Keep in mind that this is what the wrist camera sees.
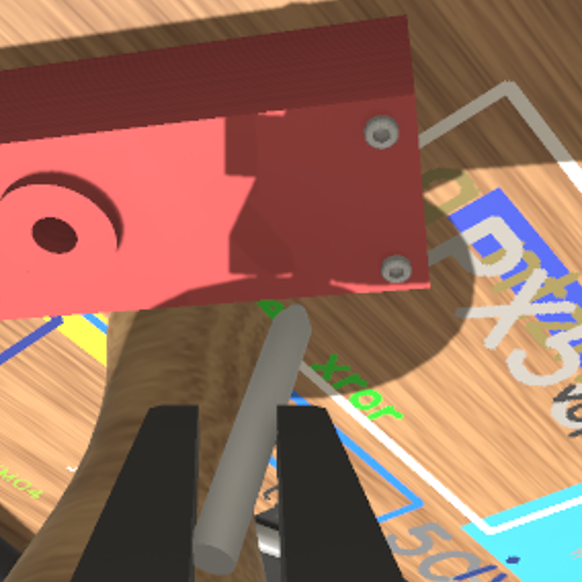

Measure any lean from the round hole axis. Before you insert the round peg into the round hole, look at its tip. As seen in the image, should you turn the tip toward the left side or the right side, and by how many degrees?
The left side, 10 degrees

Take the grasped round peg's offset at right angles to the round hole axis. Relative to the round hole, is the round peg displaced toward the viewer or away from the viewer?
Away from the viewer

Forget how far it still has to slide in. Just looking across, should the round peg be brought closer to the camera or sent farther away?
closer

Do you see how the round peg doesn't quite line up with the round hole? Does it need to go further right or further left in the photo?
It needs to go further left.

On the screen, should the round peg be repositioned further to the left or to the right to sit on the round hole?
It should be repositioned further to the left.

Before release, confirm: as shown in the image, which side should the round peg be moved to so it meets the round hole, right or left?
Left
